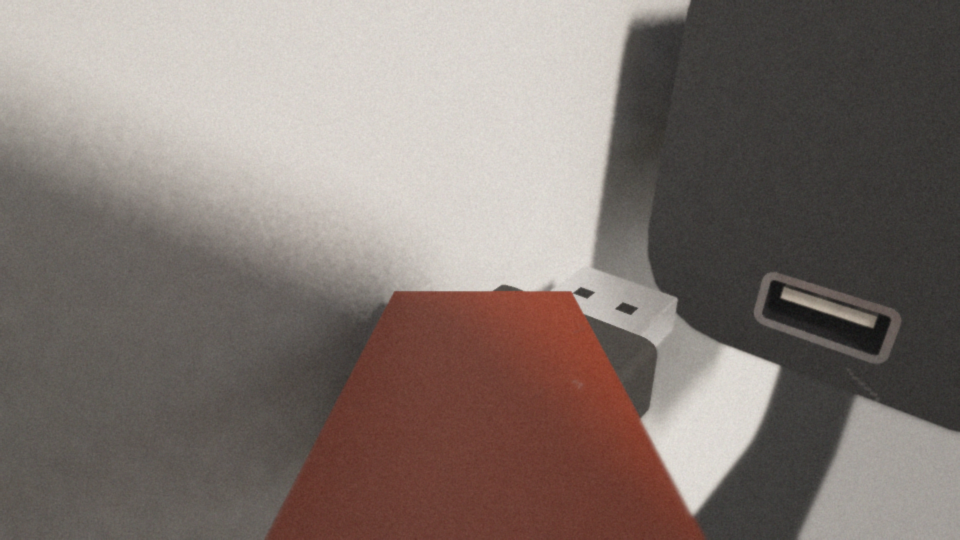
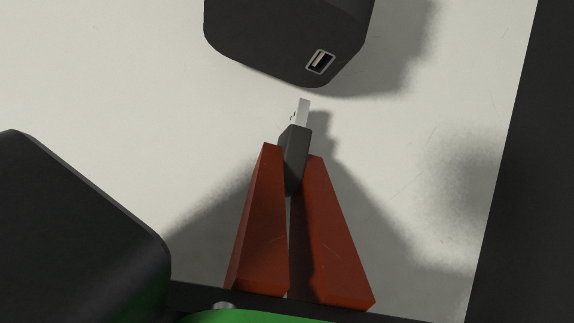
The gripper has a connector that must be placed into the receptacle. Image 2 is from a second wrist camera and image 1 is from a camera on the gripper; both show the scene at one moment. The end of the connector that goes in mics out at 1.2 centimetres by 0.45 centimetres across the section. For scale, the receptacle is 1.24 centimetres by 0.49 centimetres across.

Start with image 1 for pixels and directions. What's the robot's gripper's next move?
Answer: Swing the connector's tail end 5° toward the top of the picture, pivoting on its tip. Shift the connector 19.3 mm to the right. Then push it straight in.

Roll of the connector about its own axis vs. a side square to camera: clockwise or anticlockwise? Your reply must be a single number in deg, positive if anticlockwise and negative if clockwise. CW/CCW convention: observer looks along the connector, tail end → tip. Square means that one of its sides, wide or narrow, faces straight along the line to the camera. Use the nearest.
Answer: 35
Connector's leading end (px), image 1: (627, 296)
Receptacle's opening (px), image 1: (823, 316)
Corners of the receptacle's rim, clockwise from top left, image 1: (771, 278), (892, 317), (878, 357), (760, 316)
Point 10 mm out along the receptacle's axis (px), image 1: (796, 353)
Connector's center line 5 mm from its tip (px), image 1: (606, 315)
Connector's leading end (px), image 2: (300, 104)
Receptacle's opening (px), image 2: (319, 62)
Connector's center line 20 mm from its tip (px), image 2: (290, 152)
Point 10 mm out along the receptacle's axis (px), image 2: (312, 88)
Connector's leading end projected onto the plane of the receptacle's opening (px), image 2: (306, 86)
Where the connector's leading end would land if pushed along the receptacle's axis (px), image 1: (657, 274)

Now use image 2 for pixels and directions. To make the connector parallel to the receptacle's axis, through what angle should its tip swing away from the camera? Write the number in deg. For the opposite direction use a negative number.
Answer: 1

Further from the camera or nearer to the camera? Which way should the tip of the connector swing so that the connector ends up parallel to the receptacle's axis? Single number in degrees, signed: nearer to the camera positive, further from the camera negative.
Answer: -1
